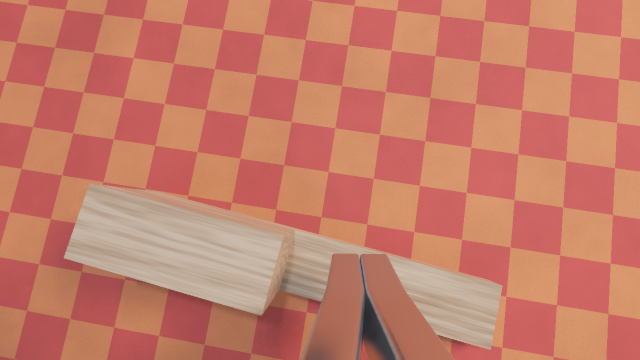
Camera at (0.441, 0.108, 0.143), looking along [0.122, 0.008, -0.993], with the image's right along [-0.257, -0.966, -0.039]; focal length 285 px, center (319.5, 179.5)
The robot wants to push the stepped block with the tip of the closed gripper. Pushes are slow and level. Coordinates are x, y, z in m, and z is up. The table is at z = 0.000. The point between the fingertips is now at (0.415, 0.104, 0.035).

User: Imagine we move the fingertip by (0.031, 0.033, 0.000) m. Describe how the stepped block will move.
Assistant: It slides, and turns counterclockwise by about 10° (seen from above).
